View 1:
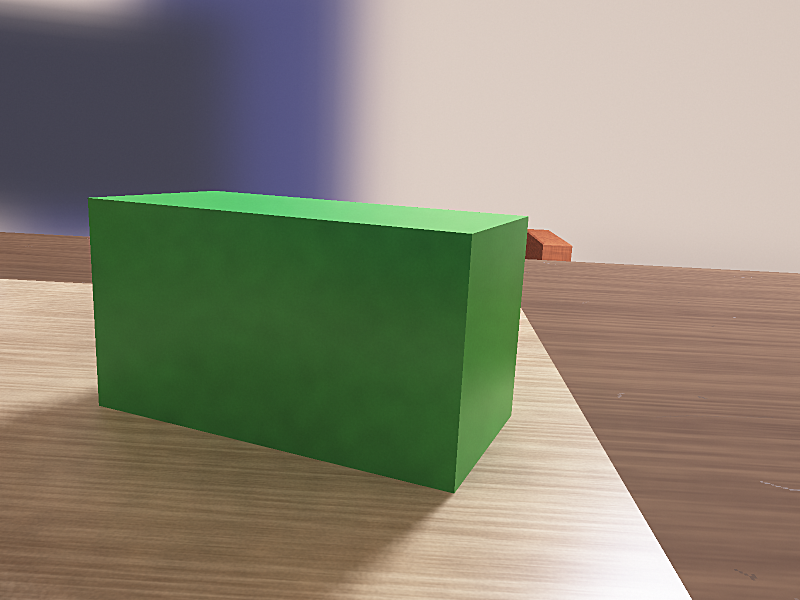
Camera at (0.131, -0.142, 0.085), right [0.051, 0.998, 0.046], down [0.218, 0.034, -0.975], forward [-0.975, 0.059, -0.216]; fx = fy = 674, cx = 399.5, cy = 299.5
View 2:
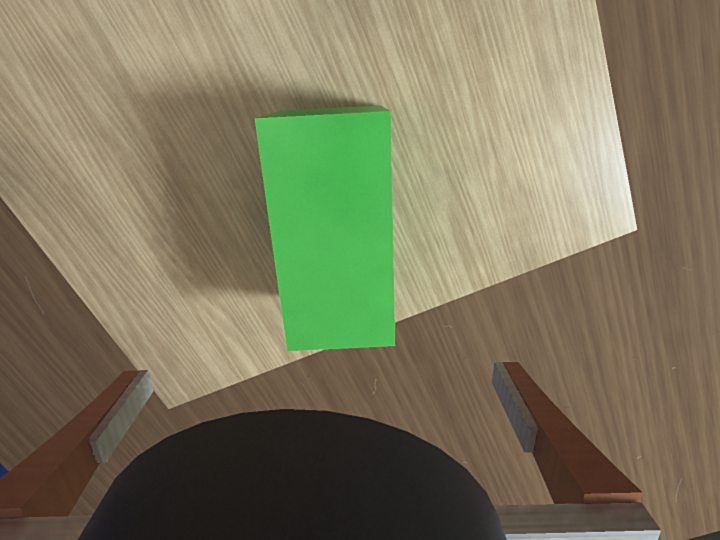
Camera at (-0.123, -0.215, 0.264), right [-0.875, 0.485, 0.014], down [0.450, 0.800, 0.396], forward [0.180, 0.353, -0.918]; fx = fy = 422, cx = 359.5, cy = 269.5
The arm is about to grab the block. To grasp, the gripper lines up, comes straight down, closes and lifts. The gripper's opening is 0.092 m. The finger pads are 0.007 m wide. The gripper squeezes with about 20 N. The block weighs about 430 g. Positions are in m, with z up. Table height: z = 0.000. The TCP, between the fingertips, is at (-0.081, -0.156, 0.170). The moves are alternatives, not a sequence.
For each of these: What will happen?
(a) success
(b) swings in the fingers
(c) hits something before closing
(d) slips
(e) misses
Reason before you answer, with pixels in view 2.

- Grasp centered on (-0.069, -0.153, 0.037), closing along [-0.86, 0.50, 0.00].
Open fingertips: (242, 240) and (404, 242)
Their height above the table: 0.037 m
Way in: clear.
The fingers overlap it by 0.030 m from their tips.
Width at the pads: 0.059 m
Once gripped, the pads press on it head-on.
Weight: about 430 g
Center of mass: (335, 225), 0.009 m horizontally from the middle of where it's gripped
The pads can hold that.
Answer: a

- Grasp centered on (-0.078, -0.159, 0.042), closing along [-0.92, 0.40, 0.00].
Open fingertips: (247, 236) and (414, 220)
Their height above the table: 0.042 m
Way in: clear.
The fingers overlap it by 0.025 m from their tips.
Width at the pads: 0.059 m
Once gripped, the pads press on it head-on.
Weight: about 430 g
Center of mass: (335, 225), 0.001 m horizontally from the middle of where it's gripped
The pads can hold that.
Answer: a

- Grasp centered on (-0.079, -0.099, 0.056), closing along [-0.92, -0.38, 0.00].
Open fingertips: (335, 375) and (439, 264)
Their height above the table: 0.056 m
Way in: clear.
The fingers overlap it by 0.011 m from their tips.
They meet a corner or a slope.
That's too steep for friction to hold.
Answer: d

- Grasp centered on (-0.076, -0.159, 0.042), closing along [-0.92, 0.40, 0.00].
Open fingertips: (246, 238) and (412, 222)
Their height above the table: 0.042 m
Way in: clear.
The fingers overlap it by 0.025 m from their tips.
Width at the pads: 0.060 m
Once gripped, the pads press on it head-on.
Weight: about 430 g
Center of mass: (335, 225), 0.000 m horizontally from the middle of where it's gripped
The pads can hold that.
Answer: a

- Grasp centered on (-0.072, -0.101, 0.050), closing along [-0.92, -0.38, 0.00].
Open fingertips: (325, 372) and (426, 263)
Their height above the table: 0.050 m
Way in: clear.
The fingers overlap it by 0.016 m from their tips.
They meet a corner or a slope.
That's too steep for friction to hold.
Answer: d
